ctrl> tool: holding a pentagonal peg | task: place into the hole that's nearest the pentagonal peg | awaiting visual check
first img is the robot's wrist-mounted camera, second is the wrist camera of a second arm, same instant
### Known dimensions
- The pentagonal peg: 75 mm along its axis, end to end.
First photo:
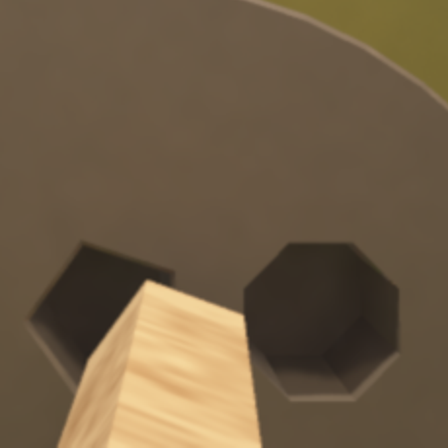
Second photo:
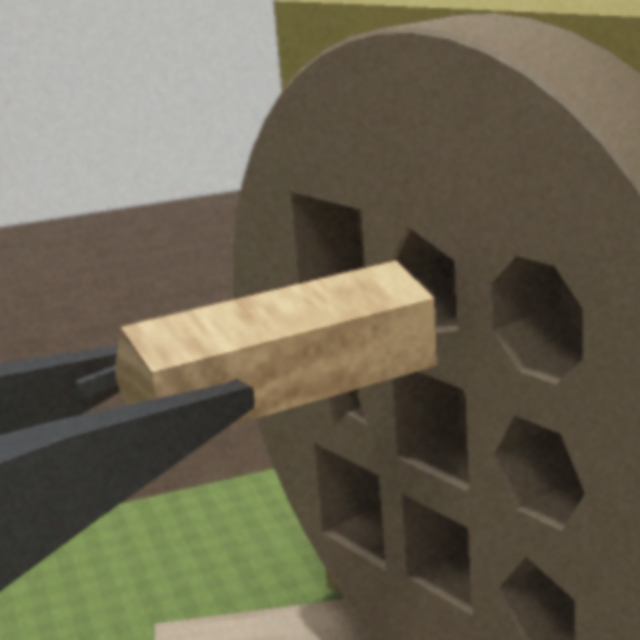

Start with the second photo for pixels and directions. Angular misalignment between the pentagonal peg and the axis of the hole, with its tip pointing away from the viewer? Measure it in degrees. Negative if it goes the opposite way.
-7

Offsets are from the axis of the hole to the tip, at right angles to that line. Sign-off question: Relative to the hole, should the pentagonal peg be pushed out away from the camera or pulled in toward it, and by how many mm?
Out away from the camera, 9 mm

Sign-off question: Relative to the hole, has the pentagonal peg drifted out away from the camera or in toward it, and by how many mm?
In toward the camera, 9 mm

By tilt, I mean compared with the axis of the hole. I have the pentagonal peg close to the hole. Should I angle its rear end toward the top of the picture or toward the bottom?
Bottom

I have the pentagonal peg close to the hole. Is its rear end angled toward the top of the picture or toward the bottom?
Top
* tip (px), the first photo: (173, 363)
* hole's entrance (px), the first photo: (107, 321)
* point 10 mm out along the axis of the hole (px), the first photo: (108, 338)
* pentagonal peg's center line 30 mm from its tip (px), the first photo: (167, 433)
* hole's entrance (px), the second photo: (422, 285)
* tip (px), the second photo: (408, 319)
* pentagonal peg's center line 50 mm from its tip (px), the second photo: (235, 365)
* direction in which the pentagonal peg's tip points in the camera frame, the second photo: [0.86, -0.24, 0.45]
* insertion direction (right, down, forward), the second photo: [0.78, -0.29, 0.55]
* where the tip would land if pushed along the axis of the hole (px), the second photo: (451, 304)
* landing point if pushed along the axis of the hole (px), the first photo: (165, 336)
